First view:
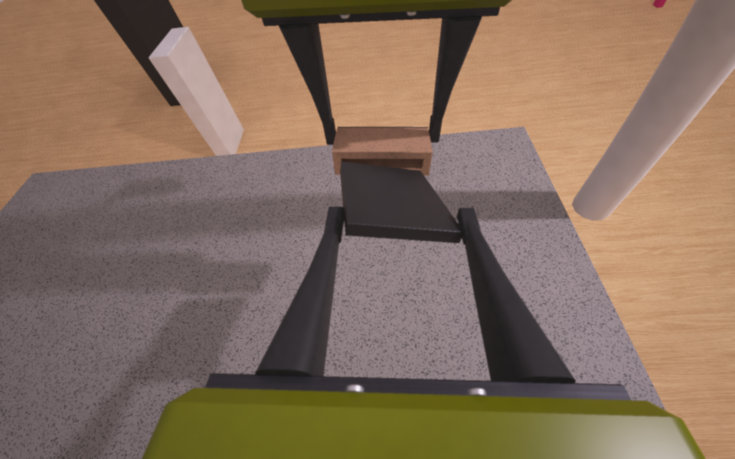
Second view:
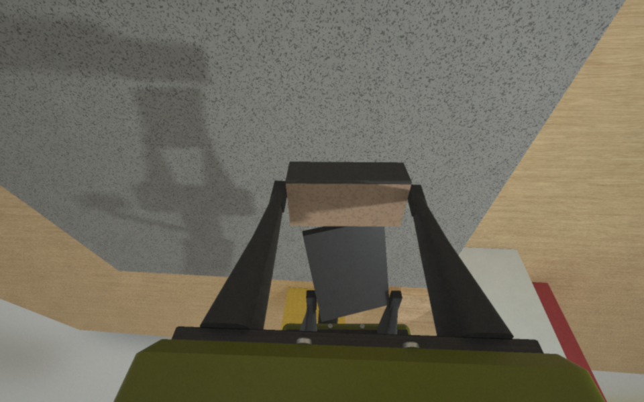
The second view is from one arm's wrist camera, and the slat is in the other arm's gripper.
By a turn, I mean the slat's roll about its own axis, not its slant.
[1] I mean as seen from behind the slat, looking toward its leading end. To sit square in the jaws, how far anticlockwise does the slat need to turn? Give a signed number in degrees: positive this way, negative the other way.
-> 10

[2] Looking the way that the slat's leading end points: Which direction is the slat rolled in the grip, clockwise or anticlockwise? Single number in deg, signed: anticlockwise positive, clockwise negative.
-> -10

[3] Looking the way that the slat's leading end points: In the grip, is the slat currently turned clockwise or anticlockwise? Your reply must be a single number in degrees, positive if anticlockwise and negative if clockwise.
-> -10

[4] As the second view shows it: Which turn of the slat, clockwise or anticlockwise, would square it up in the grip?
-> Clockwise
